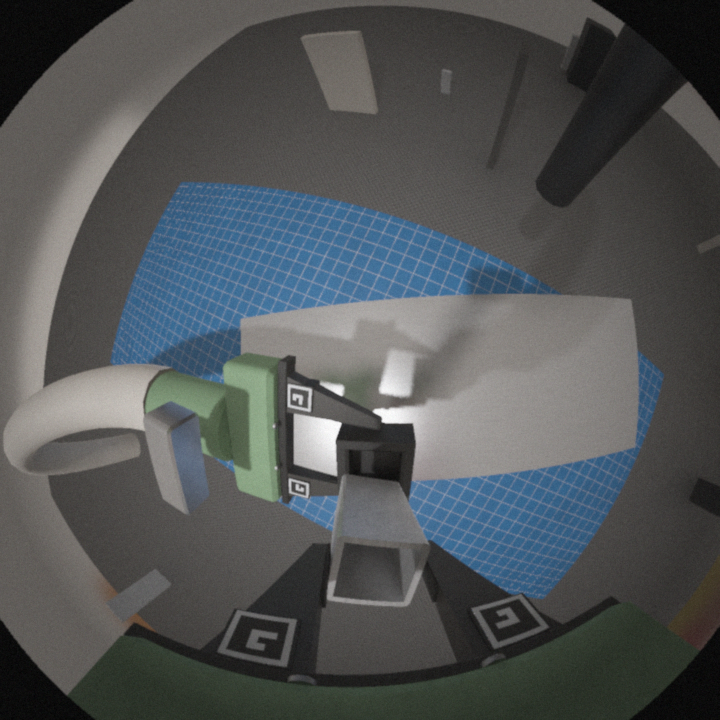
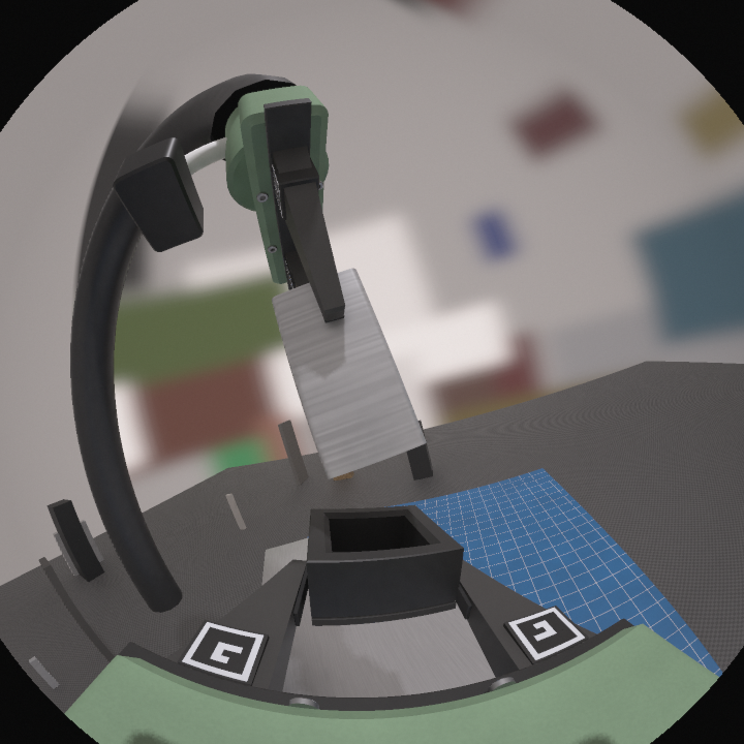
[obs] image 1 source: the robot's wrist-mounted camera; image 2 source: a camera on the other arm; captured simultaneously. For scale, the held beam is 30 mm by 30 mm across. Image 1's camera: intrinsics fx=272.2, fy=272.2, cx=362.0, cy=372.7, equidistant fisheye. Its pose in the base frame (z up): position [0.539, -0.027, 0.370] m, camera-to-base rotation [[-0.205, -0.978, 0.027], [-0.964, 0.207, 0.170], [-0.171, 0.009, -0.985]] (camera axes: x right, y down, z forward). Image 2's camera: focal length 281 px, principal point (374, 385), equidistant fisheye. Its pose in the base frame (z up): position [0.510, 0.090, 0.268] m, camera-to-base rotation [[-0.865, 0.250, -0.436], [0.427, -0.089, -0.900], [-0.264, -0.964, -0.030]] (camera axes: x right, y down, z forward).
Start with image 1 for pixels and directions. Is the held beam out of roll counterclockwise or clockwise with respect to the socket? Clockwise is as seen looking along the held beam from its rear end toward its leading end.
clockwise
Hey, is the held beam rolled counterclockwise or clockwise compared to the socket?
clockwise
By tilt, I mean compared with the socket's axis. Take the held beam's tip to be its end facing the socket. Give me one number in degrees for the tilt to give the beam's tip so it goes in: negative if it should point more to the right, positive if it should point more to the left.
-7°
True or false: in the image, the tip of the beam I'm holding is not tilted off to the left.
False
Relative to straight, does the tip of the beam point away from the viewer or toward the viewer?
away
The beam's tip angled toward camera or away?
away
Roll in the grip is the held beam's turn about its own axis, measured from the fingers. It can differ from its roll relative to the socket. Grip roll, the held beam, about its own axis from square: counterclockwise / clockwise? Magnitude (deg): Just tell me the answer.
clockwise, 10°
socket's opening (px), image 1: (374, 474)
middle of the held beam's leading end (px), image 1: (366, 504)
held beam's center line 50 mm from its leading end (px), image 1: (374, 560)
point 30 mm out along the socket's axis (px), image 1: (370, 510)
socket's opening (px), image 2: (374, 527)
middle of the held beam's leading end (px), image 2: (376, 458)
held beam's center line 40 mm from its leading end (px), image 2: (336, 347)
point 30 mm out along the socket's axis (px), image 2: (376, 444)
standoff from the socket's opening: 25.9 mm
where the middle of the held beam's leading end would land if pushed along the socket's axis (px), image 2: (375, 530)
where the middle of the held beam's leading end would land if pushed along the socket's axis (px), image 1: (370, 473)
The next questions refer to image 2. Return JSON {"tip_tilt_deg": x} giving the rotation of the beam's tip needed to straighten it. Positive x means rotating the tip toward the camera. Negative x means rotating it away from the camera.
{"tip_tilt_deg": -4}
